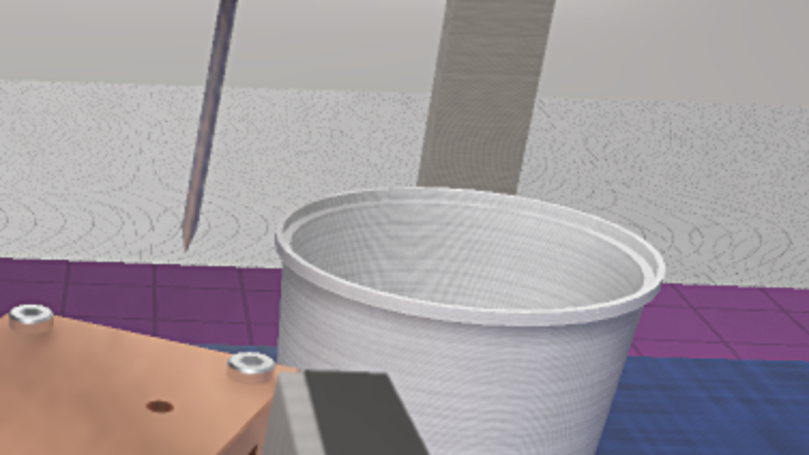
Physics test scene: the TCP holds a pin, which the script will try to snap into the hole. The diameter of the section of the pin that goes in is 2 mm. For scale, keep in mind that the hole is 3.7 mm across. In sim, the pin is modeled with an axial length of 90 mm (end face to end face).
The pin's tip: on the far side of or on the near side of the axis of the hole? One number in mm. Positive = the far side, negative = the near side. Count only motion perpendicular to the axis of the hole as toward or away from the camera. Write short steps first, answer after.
Bottom at (185, 251), hole at (160, 406)
Gap along the axis ≈ 19.2 mm
Pushed straight in, it lands at (174, 391)
Its miss has a component of 15.7 px to the far side
Scale that way ≈ 3.24 px/mm
Offset = 15.7 / 3.24 = 4.8 mm
=> 4.8
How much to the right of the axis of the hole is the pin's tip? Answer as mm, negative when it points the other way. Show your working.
Bottom at (185, 251), hole at (160, 406)
Gap along the axis ≈ 19.2 mm
Pushed straight in, it lands at (174, 391)
Its miss has a component of 13.7 px right
Scale that way ≈ 7.66 px/mm
Offset = 13.7 / 7.66 = 1.8 mm
=> 1.8
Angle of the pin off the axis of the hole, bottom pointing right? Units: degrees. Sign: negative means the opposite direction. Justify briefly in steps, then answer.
Bottom at (185, 251)
20 mm back along its center line: (213, 88)
If it were straight, that would be at (198, 86)
The difference has a component of 15.8 px right
At about 8.58 px/mm, that's 15.8 / 8.58 = 1.8 mm
Its tail end leans asin(1.8 / 20) = 5° that way, so its bottom points left
=> -5
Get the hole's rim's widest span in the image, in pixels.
28 px
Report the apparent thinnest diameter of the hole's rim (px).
12 px
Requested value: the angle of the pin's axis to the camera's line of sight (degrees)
70 degrees
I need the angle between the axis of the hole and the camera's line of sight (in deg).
65 degrees
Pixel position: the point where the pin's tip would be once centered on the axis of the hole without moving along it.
(170, 263)
